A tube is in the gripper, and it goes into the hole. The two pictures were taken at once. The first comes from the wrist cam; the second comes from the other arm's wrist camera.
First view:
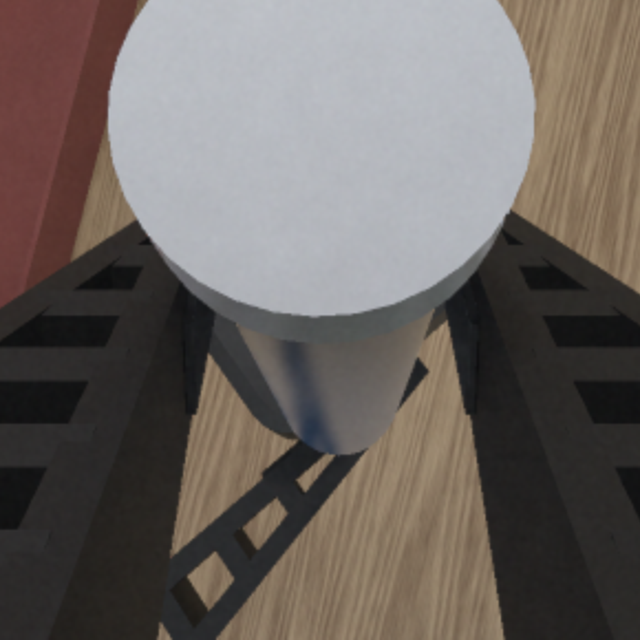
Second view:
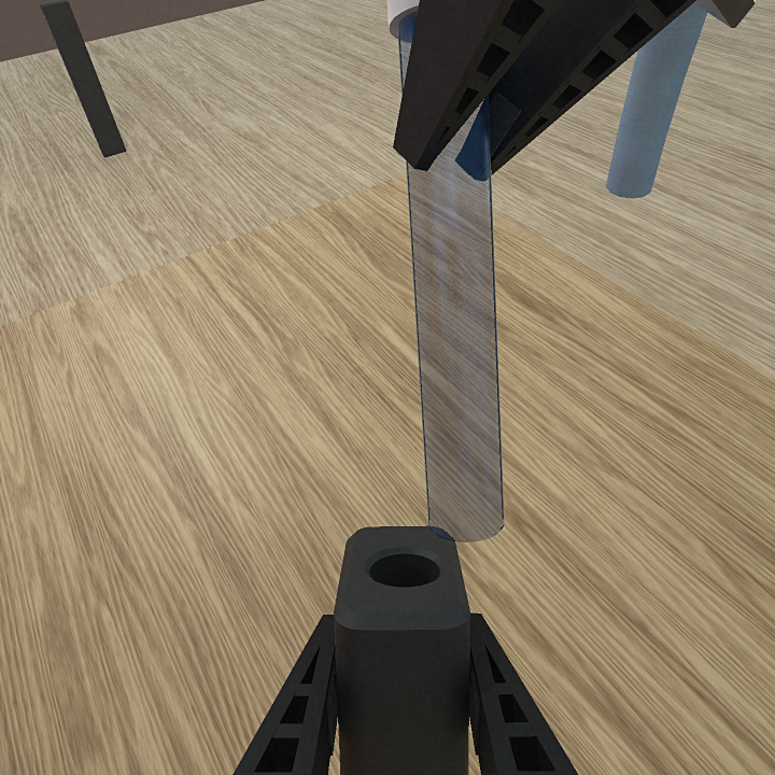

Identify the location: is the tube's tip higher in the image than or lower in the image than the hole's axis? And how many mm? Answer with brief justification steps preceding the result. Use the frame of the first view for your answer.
Tip at [339, 390], hole at [335, 281]
Gap along the axis ≈ 14.2 mm
Pushed straight in, it lands at [339, 396]
Its miss has a component of 115.2 px down in the image
Scale that way ≈ 6.92 px/mm
Offset = 115.2 / 6.92 = 16.6 mm
=> lower, 16.6 mm

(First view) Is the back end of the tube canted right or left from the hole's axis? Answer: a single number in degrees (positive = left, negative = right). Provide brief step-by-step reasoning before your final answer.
Tip at [339, 390]
50 mm back along its center line: [335, 322]
If it were straight, that would be at [344, 353]
The difference has a component of 8.4 px left
At about 10.77 px/mm, that's 8.4 / 10.77 = 0.8 mm
Its back end leans asin(0.8 / 50) = 1° that way, so its tip points right
=> 1

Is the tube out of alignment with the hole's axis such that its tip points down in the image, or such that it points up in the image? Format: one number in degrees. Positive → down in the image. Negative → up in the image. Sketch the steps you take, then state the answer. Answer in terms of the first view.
Tip at [339, 390]
50 mm back along its center line: [335, 322]
If it were straight, that would be at [344, 353]
The difference has a component of 30.8 px up in the image
At about 11.34 px/mm, that's 30.8 / 11.34 = 2.7 mm
Its back end leans asin(2.7 / 50) = 3° that way, so its tip points down in the image
=> 3
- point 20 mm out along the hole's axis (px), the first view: [336, 257]
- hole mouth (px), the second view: [404, 565]
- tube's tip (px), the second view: [466, 527]
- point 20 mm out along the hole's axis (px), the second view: [403, 485]
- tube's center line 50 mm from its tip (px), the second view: [454, 292]
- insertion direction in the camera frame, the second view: [0.02, 0.98, 0.20]
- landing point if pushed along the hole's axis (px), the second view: [465, 587]

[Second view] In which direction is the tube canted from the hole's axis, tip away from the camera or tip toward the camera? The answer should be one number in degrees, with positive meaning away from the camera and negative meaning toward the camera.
-1
